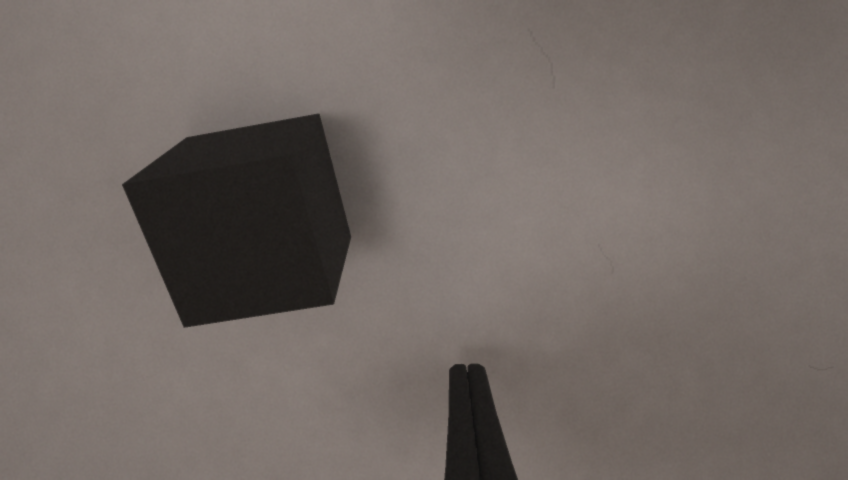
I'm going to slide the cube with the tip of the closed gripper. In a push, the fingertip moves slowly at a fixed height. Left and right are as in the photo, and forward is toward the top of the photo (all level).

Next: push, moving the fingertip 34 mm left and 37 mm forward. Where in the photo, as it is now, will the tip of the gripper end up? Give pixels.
[293, 214]

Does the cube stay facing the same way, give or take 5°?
No.

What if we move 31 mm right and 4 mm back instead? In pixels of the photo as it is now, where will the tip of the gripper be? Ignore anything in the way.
[607, 386]

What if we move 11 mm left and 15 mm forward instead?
[413, 313]
